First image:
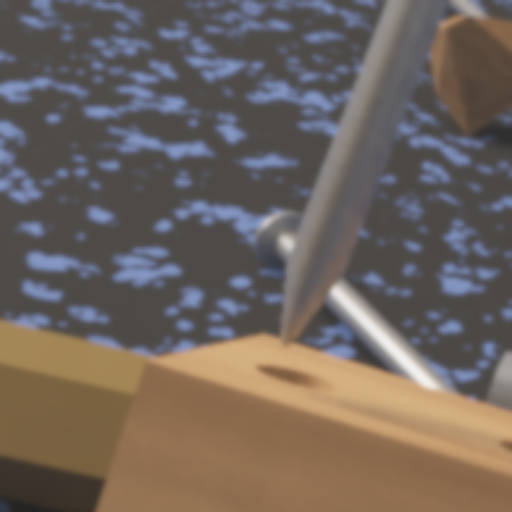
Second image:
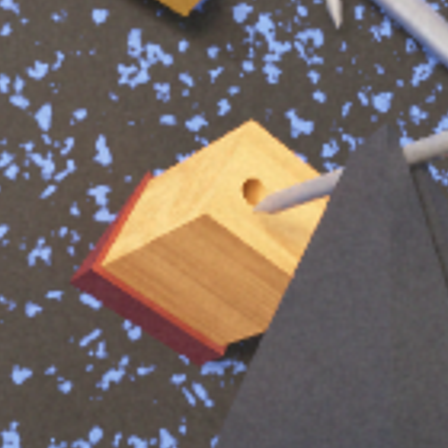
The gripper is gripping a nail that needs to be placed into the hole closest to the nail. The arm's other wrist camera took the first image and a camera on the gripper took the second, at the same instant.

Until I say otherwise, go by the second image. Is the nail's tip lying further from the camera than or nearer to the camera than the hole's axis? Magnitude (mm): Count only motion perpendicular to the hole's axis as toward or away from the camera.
Nearer, 5.6 mm

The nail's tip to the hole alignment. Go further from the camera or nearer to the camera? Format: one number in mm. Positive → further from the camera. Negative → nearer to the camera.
5.6

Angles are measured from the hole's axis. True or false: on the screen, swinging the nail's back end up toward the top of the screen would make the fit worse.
False
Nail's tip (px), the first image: x=284, y=345
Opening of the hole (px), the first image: x=297, y=377
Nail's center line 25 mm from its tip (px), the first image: x=392, y=68
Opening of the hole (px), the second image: x=254, y=192
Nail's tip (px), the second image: x=253, y=210
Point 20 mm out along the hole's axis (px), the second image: x=308, y=165
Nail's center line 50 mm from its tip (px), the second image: x=415, y=154
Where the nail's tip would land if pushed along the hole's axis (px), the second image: x=244, y=215
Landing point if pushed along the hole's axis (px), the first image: x=271, y=385

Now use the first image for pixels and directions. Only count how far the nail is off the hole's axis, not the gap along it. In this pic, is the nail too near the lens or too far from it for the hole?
Too near

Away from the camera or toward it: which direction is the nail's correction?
Away from the camera.
